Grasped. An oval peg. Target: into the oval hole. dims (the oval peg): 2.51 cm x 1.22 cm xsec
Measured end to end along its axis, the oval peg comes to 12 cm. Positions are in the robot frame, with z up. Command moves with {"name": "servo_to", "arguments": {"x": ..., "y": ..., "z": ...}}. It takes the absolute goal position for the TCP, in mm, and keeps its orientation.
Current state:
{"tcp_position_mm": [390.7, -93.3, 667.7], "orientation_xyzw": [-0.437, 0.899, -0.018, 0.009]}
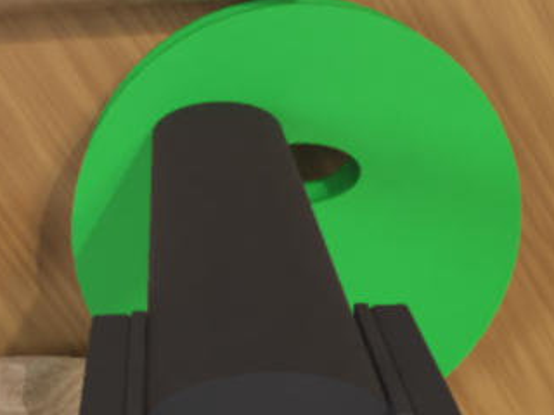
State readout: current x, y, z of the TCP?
[390.7, -93.3, 667.7]

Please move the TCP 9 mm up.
{"name": "servo_to", "arguments": {"x": 390.7, "y": -93.3, "z": 676.7}}
